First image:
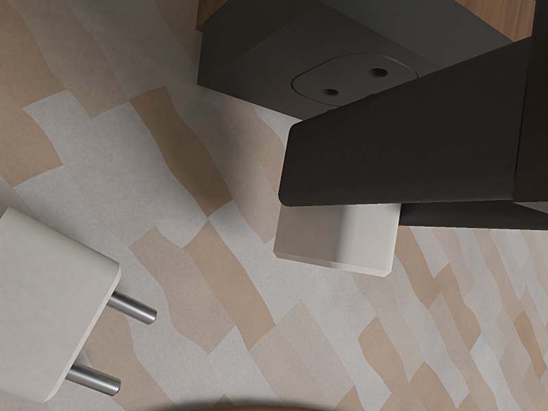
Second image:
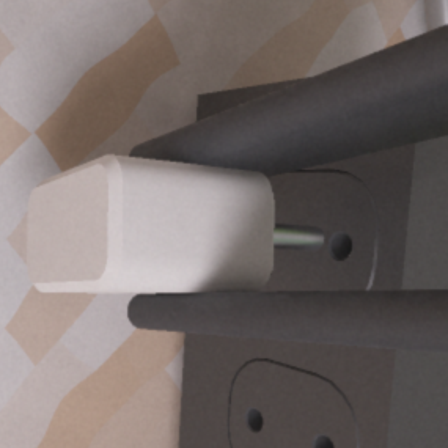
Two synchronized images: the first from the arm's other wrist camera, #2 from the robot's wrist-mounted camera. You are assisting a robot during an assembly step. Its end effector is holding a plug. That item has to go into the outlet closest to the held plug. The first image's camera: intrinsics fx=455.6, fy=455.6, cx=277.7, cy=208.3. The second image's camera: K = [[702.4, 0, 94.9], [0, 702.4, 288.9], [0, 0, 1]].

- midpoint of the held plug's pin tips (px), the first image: [352, 104]
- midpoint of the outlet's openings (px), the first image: [351, 83]
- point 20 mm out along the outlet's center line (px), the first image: [347, 151]
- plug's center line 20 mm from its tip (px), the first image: [341, 173]
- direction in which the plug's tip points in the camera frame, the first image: [0.17, -0.98, 0.10]
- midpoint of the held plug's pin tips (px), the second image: [281, 242]
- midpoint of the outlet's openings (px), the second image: [301, 242]
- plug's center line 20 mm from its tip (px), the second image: [194, 237]
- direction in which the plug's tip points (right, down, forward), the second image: [0.89, 0.02, 0.45]
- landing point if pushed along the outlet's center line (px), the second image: [304, 242]
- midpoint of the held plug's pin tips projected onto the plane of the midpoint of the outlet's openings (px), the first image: [354, 82]
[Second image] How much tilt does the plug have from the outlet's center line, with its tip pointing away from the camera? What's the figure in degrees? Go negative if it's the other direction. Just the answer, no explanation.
-4.9
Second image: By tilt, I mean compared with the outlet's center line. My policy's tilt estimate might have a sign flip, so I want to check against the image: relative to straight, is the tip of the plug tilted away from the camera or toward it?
The tip is tilted toward the camera.
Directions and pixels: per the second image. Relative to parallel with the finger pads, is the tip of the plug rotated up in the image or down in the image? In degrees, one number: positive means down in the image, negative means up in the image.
0.0
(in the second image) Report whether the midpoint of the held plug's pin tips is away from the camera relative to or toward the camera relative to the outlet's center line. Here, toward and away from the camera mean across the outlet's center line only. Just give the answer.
toward
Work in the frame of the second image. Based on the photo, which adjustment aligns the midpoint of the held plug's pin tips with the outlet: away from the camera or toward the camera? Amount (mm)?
away, 0.9 mm
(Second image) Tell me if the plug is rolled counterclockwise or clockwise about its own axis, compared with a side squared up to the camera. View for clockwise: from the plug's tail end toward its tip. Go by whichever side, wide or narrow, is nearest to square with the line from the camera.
counterclockwise
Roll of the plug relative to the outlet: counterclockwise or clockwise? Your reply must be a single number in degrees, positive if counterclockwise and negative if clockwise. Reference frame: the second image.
8.4
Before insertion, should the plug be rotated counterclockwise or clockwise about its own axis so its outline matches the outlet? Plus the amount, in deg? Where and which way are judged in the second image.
clockwise, 8.4°
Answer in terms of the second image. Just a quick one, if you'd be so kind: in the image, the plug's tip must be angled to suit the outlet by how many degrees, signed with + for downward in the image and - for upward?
-2.9°
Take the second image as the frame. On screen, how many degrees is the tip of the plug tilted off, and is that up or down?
2.9°, down
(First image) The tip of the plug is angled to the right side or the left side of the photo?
It is angled to the right side.
